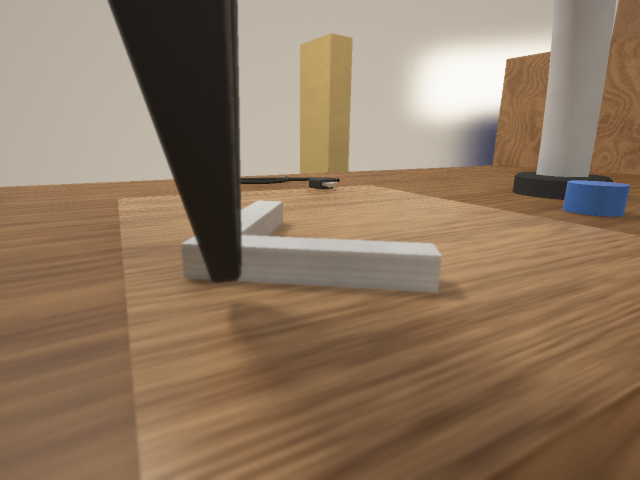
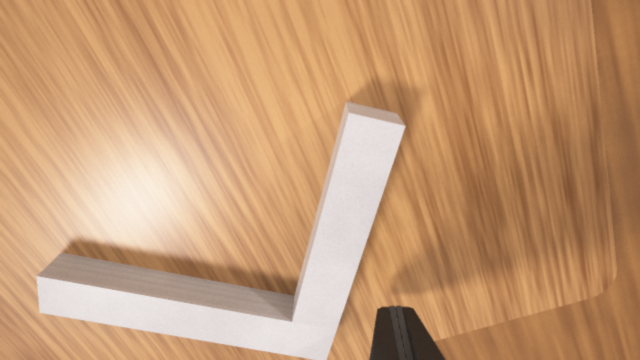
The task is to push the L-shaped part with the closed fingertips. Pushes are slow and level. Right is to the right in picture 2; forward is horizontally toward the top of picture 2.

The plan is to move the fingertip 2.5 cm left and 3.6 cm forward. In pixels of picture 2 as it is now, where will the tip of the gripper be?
[329, 230]

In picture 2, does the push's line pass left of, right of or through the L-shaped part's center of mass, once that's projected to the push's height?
Right of it

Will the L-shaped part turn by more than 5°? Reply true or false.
true

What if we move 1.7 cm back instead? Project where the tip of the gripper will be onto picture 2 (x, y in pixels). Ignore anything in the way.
[390, 346]

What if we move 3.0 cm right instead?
[474, 313]

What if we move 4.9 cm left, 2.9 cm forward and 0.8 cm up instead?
[256, 263]

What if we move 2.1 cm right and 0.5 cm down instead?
[445, 302]

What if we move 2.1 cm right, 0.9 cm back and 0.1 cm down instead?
[445, 329]
